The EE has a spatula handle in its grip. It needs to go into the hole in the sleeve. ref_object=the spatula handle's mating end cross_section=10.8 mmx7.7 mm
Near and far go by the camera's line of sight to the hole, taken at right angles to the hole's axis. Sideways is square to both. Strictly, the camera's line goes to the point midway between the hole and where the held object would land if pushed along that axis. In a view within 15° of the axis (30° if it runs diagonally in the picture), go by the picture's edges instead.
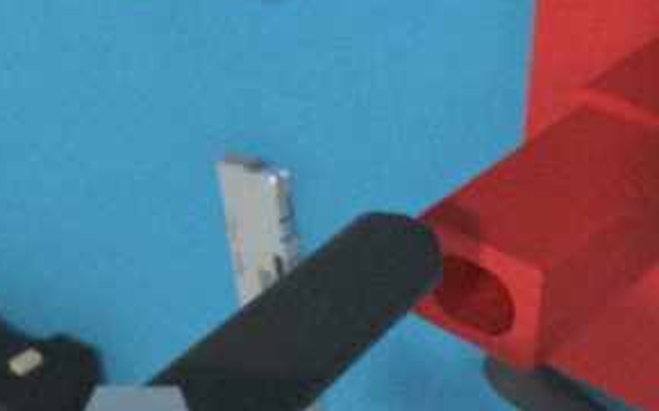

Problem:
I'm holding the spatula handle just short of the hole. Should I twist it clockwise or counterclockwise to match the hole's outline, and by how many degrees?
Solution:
Counterclockwise, 8.3 degrees.
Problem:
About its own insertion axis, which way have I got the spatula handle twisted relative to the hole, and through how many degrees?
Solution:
Clockwise, through 8.3 degrees.
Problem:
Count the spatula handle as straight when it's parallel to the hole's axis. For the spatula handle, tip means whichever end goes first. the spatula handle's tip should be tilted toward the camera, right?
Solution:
yes
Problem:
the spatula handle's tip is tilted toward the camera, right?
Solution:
no
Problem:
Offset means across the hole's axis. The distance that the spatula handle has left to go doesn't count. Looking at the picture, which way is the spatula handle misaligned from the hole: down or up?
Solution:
Up
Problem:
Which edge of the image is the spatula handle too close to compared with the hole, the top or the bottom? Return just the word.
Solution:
top
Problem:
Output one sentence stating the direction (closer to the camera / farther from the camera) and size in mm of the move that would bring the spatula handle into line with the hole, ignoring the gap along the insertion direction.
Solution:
Move it 11 mm farther from the camera.
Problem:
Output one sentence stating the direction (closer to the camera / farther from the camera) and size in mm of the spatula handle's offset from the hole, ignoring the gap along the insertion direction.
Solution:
The spatula handle is 11 mm closer to the camera.
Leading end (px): [412, 238]
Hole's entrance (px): [470, 294]
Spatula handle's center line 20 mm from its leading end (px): [317, 320]
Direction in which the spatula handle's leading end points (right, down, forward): [0.50, -0.29, 0.82]
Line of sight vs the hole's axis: 47.1°
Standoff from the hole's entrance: 12 mm
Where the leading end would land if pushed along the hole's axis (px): [478, 192]
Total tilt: 13.0°
